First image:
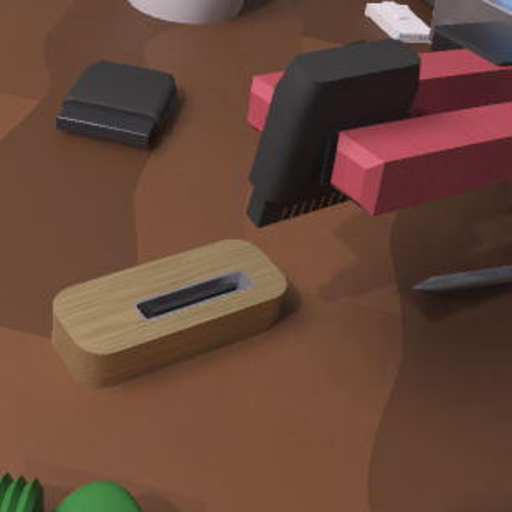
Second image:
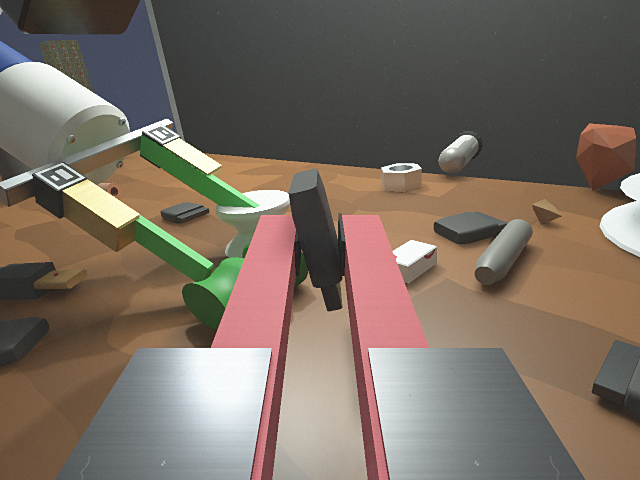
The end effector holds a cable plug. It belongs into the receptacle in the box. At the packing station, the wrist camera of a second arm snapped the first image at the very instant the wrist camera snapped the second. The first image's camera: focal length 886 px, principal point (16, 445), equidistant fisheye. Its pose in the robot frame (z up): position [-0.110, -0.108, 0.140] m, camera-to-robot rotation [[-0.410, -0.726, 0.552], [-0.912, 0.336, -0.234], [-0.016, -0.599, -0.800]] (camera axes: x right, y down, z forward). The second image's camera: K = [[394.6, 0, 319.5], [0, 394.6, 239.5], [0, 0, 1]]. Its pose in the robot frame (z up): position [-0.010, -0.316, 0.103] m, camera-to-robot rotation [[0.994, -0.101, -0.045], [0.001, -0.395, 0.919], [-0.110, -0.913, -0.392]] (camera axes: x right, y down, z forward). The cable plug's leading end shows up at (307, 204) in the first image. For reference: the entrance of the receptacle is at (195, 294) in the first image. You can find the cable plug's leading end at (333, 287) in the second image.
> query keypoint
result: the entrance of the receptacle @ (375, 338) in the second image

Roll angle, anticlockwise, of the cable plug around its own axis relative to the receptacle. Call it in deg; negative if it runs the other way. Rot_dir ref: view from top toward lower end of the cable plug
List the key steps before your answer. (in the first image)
Across its lower end, its midline runs from (300, 196) to (313, 212)
Matched to the receptacle, that would run from (300, 196) to (313, 212)
So it's rolled about 0°
Answer: 0

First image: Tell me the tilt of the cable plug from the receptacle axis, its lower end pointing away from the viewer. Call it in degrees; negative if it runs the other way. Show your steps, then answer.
If it were straight, the cable plug would be seen about 55° from end-on
It's seen about 48° from end-on
Its top leans 55 - 48 = 7° toward the viewer, so its lower end points away from the viewer
Answer: 7

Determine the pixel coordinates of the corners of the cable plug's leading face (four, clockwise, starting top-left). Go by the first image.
(244, 212), (352, 181), (365, 196), (257, 229)

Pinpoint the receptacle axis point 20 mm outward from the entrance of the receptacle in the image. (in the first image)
(208, 222)

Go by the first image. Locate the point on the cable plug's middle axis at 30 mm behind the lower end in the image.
(351, 81)

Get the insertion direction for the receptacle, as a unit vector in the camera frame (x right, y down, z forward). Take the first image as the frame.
[0.02, 0.60, 0.80]

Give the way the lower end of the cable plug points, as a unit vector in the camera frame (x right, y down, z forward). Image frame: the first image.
[-0.02, 0.48, 0.88]

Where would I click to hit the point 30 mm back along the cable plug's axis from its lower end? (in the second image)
(308, 196)

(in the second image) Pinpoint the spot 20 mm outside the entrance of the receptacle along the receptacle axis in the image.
(372, 291)

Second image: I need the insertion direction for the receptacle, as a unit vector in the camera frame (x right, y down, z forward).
[0.11, 0.91, 0.39]

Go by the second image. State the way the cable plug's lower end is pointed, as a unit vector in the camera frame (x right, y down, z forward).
[0.25, 0.90, 0.36]

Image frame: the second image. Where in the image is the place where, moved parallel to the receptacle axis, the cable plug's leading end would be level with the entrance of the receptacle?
(342, 365)

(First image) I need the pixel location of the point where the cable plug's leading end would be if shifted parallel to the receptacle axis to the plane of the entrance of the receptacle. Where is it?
(277, 316)
